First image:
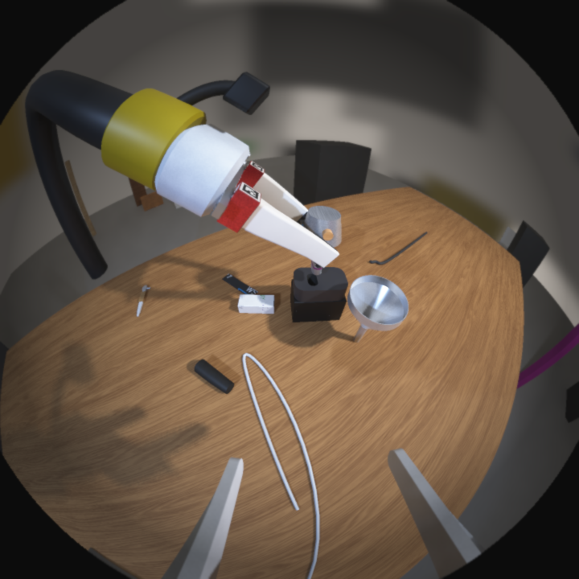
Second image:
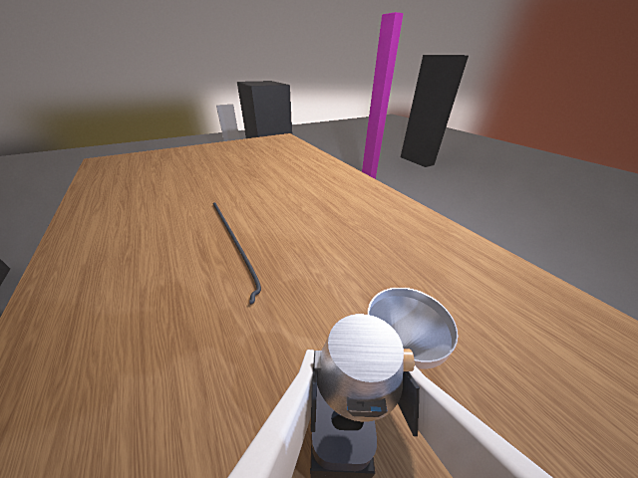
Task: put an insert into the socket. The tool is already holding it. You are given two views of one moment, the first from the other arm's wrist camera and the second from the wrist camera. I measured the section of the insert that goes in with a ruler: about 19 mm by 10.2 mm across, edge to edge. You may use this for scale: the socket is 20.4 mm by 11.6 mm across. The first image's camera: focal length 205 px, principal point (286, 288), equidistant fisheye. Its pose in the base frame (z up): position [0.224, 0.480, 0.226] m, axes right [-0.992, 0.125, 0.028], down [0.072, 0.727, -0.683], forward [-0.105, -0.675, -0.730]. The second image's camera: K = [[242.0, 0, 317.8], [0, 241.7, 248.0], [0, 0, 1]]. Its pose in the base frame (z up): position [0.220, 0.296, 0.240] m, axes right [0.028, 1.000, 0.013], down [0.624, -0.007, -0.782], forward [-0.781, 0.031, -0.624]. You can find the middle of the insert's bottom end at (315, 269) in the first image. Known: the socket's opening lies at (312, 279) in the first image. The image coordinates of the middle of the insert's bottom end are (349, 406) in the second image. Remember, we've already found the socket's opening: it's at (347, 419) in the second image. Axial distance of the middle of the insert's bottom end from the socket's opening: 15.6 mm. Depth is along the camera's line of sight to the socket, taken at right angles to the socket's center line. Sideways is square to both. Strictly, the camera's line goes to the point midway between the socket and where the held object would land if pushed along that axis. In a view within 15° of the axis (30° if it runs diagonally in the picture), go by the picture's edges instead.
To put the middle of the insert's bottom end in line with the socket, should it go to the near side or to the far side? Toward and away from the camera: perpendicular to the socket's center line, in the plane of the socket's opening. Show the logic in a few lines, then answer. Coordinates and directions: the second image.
The second image: tip at (349, 406), socket at (347, 419)
The first image: tip at (315, 269), socket at (312, 279)
Let g be the gap along the axis, d the offset away from the second image's camera, and s the offset to the right in the second image
s ≈ -0.6 mm
In the second image it looks 6.5 mm out along the axis: 0.3 g + 0.95 d = 6.5
In the first image it looks 11.6 mm out along the axis: 0.72 g - 0.05 d - 0.69 s = 11.6
Solving: g = 15.7 mm, d = 1.9 mm
Answer: near side
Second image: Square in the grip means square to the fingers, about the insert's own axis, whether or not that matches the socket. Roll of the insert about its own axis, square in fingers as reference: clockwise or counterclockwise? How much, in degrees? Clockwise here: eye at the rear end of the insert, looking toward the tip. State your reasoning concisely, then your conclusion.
Across its tip, its midline runs from (334, 405) to (364, 407)
Square in the fingers, that would run from (334, 405) to (364, 407)
So it's rolled about 0°
Answer: 0°
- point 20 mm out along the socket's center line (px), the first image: (314, 266)
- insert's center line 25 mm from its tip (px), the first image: (318, 251)
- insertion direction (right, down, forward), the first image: [-0.03, 0.68, 0.73]
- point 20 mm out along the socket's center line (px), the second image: (350, 407)
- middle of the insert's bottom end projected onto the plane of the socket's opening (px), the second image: (347, 415)
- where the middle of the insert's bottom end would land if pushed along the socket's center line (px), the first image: (314, 279)
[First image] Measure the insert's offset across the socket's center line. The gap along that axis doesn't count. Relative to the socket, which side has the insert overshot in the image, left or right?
Right
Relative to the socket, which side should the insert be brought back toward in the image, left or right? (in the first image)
Left
